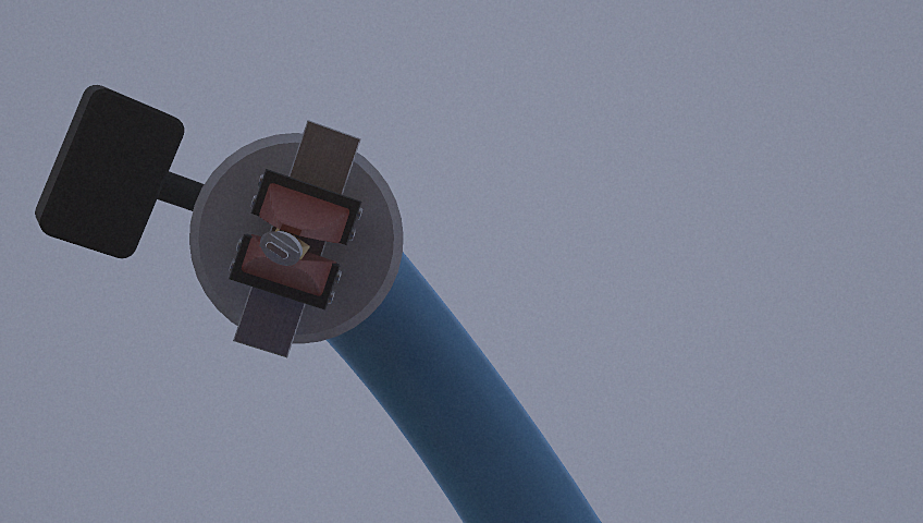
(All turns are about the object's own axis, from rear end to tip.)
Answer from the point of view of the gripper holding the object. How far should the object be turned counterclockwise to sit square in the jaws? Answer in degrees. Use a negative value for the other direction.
-16
